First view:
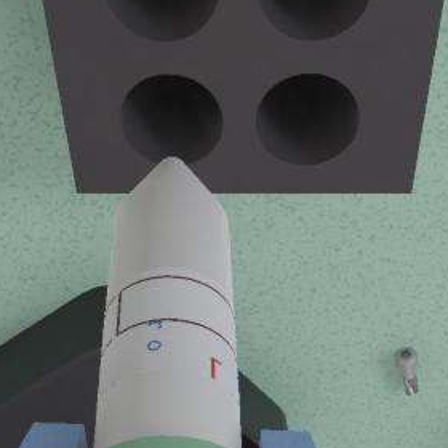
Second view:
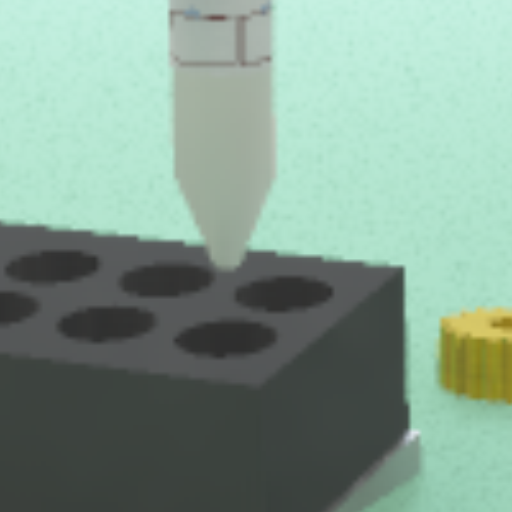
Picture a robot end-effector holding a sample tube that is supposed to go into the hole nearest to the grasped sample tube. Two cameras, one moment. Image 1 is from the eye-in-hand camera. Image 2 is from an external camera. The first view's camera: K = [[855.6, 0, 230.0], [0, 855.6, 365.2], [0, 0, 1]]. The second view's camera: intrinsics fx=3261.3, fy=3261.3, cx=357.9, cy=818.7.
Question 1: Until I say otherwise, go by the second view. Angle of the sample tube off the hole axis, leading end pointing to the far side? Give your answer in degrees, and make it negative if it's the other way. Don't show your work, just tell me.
-3
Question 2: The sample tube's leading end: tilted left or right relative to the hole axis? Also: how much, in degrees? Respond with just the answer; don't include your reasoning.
Left, 2 deg
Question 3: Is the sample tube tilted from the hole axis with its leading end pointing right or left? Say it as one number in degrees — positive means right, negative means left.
-2
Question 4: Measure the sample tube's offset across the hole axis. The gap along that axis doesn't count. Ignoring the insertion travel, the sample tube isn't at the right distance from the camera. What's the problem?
It's too far from the camera.
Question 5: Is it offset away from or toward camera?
Away
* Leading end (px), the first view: (172, 168)
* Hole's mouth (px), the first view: (171, 121)
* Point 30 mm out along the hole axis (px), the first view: (160, 209)
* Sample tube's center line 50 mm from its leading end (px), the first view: (169, 351)
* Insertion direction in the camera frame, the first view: [0.02, -0.73, 0.68]
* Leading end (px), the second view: (227, 265)
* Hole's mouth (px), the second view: (226, 338)
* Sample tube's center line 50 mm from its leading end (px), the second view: (221, 24)
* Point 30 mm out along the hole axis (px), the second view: (218, 200)
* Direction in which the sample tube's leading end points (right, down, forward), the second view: [0.01, 0.90, 0.44]
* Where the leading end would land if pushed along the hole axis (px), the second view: (231, 337)
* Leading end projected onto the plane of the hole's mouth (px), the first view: (176, 124)
